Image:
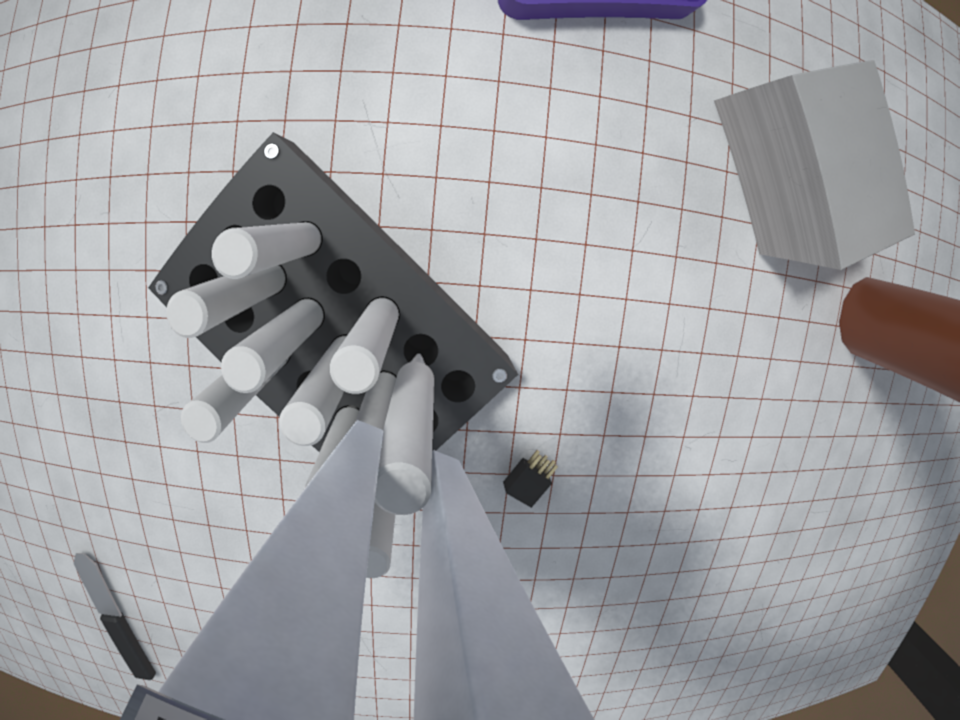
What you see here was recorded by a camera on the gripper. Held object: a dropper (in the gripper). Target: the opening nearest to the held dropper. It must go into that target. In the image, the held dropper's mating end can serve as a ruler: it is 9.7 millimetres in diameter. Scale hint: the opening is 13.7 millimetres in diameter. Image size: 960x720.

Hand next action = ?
Shift the dropper 1.8 mm towards the camera. Then push it straight in.
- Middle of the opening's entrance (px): [420, 350]
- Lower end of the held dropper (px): [418, 356]
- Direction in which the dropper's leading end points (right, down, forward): [-0.07, -0.27, 0.96]
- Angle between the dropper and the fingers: 1 degree

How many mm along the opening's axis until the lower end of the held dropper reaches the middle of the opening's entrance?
Can't tell exactly when looking along the axis: roughly 0 to 13 mm. A side view would help.
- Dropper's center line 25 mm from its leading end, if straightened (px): [416, 375]
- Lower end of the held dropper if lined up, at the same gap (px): [420, 352]
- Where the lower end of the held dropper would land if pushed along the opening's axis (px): [418, 355]
